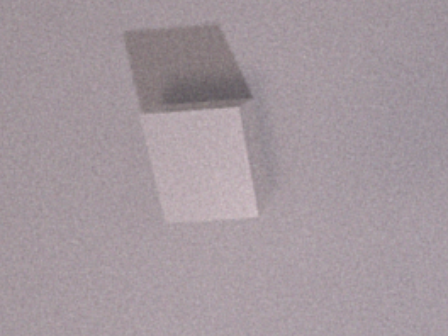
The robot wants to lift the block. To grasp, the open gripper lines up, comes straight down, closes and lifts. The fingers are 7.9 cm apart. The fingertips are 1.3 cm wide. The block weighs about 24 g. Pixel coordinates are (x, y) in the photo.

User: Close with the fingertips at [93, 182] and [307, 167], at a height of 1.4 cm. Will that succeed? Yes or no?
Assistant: Yes
